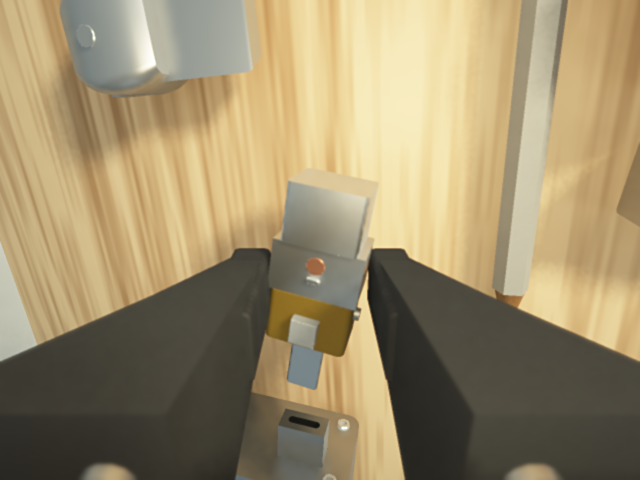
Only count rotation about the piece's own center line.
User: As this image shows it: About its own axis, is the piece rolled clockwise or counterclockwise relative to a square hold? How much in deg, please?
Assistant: clockwise, 15 degrees
